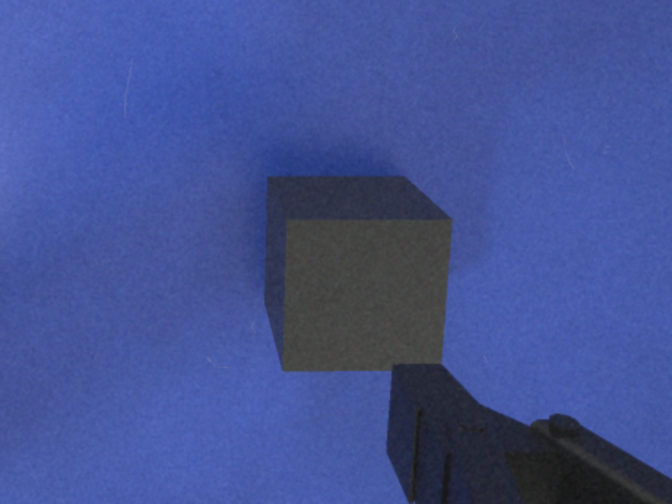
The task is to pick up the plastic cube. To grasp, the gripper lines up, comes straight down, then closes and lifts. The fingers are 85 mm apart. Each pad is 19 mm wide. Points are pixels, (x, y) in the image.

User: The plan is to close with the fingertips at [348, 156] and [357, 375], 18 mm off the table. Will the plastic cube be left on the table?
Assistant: No.
